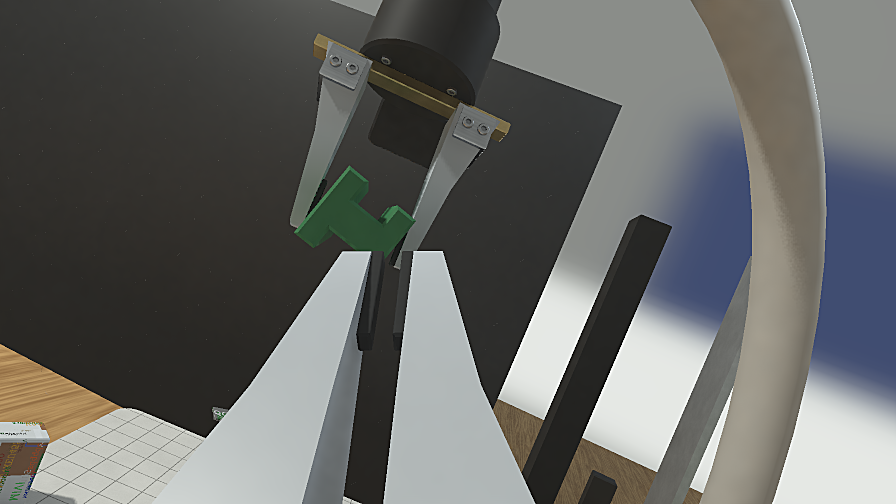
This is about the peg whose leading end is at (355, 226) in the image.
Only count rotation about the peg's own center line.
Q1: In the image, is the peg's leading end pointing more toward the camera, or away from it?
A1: Toward

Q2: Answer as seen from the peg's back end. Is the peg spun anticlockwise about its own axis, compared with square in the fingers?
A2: Yes

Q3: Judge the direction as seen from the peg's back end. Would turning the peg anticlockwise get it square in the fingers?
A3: No

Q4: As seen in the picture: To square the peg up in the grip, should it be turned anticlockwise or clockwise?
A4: Anticlockwise
